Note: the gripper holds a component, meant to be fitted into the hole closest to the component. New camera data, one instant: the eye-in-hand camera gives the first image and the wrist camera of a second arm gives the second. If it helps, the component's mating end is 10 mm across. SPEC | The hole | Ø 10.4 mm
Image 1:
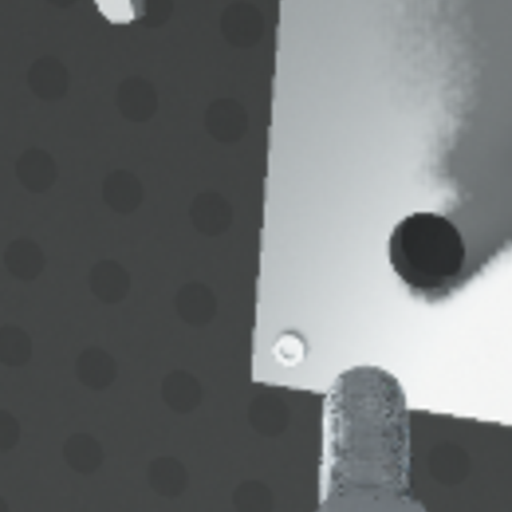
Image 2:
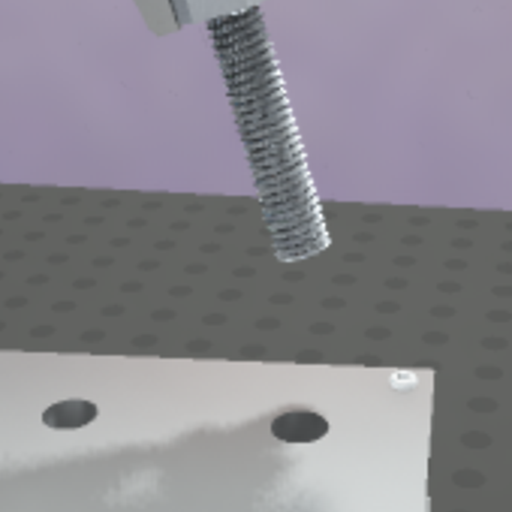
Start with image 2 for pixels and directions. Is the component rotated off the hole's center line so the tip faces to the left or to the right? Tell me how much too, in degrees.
14.4° right

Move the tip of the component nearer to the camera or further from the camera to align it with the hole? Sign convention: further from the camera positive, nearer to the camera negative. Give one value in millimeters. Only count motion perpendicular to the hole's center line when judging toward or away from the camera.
-12.7

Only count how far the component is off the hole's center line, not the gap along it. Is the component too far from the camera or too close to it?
Too far from the camera, by 12.7 mm.

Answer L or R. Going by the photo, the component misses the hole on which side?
R

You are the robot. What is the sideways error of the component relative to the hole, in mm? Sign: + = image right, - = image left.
+1.6 mm

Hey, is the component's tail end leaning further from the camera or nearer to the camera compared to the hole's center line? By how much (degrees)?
7.3° further

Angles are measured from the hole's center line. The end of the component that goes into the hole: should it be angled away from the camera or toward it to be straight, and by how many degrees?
Away from the camera, 7.3°
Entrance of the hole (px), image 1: [425, 250]
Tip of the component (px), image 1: [365, 401]
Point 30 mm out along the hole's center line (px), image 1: [369, 300]
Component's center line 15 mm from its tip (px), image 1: [366, 453]
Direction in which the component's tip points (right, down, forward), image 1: [0.00, -0.34, 0.94]
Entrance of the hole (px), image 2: [299, 426]
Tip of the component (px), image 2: [303, 250]
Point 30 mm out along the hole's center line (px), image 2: [294, 274]
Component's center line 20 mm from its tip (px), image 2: [270, 141]
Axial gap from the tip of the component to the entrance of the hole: 28.3 mm
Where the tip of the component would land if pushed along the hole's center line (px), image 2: [307, 388]
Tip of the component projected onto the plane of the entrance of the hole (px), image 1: [418, 343]
